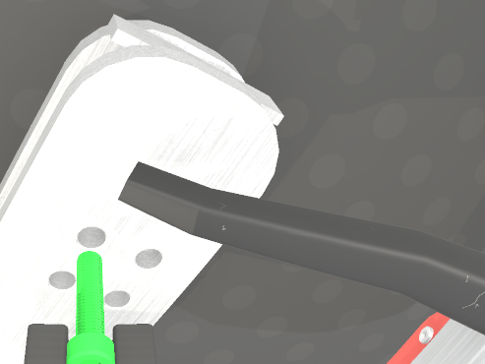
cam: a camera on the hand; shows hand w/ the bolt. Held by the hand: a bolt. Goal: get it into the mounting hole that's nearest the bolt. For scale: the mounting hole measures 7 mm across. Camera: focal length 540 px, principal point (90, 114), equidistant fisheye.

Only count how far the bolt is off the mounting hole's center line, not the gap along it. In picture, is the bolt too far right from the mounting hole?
No
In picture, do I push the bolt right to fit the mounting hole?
Yes
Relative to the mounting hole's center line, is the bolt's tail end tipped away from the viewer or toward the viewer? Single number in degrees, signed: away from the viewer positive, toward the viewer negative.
-1.7
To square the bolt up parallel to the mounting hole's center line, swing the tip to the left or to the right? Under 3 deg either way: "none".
none
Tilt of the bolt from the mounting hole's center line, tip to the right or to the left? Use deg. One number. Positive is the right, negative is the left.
1.2
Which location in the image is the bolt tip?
(89, 259)
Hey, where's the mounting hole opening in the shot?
(91, 238)
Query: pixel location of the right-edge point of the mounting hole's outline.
(105, 238)
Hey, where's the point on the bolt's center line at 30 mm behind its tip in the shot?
(90, 357)
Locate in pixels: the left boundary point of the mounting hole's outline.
(77, 239)
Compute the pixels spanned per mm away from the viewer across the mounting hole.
3.1
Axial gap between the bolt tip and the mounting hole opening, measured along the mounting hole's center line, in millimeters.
7.9 mm
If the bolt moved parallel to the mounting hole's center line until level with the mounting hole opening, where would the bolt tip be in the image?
(88, 238)
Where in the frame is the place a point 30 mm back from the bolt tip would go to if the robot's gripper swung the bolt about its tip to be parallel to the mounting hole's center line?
(94, 360)
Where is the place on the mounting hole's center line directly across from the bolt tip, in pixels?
(92, 260)
